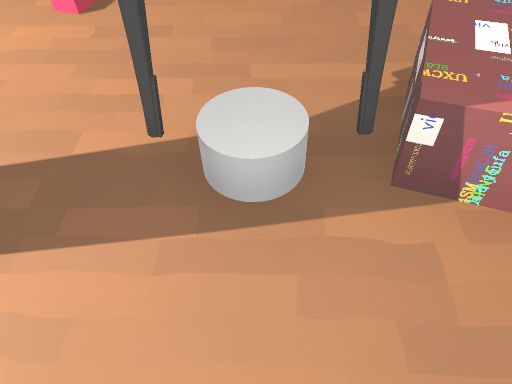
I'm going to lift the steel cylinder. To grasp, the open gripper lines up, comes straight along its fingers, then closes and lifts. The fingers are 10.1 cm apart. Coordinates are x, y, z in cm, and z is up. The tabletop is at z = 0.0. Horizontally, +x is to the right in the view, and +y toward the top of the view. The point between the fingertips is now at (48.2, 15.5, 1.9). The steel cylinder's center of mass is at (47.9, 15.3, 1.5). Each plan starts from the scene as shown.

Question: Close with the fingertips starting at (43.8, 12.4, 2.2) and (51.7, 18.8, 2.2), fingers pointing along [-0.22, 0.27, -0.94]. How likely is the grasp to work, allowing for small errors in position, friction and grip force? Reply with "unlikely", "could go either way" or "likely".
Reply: likely

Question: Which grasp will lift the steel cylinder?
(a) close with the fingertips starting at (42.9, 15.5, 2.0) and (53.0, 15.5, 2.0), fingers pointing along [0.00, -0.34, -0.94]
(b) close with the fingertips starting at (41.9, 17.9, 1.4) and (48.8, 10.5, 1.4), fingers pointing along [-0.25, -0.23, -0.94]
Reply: (a)

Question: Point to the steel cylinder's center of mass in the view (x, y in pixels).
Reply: (253, 142)

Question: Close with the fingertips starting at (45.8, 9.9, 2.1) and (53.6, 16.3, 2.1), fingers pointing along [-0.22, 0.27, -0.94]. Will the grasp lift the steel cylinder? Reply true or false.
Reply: false

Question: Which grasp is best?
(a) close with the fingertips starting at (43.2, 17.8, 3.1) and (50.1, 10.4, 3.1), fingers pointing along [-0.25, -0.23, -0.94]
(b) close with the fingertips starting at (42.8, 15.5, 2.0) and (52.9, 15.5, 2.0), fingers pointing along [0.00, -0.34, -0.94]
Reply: (b)

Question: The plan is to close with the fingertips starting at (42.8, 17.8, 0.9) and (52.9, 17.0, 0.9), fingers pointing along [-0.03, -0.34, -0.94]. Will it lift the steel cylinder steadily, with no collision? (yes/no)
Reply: no
